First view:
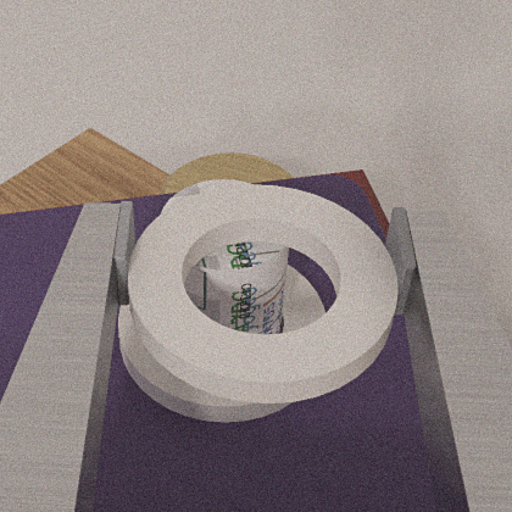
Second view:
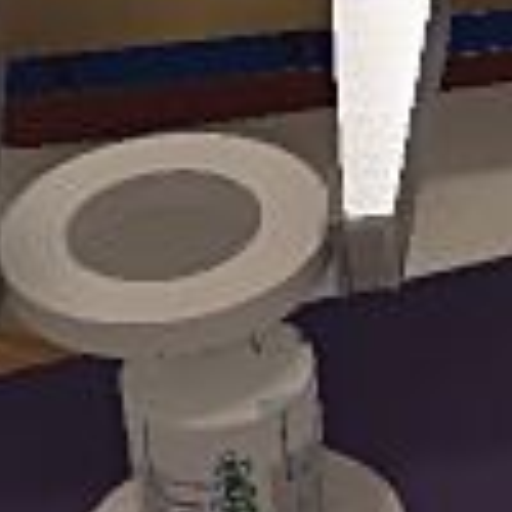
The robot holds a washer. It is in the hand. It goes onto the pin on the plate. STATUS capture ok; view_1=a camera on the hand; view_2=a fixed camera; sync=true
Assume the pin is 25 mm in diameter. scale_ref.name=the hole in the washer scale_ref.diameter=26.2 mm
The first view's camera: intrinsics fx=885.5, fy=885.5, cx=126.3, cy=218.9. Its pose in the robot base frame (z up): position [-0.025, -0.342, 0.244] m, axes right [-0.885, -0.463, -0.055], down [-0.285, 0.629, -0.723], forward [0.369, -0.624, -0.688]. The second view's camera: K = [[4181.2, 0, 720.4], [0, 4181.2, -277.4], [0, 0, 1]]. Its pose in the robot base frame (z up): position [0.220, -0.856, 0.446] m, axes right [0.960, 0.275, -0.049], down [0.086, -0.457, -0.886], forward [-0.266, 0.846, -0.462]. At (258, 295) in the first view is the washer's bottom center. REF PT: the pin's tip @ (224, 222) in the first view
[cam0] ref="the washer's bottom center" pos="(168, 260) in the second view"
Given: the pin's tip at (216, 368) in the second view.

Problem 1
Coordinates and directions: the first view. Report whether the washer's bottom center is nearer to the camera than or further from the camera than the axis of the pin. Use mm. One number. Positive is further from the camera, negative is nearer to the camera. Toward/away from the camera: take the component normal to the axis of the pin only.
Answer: -20.8

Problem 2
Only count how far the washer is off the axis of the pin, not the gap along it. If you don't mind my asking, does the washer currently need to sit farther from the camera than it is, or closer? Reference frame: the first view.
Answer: farther
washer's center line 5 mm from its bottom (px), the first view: (260, 275)
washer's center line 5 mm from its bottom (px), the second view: (164, 229)
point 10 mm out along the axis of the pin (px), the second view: (208, 305)
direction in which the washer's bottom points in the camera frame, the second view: [0.05, 0.89, 0.46]
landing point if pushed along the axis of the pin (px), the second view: (171, 280)
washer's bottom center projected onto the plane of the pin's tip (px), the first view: (258, 307)
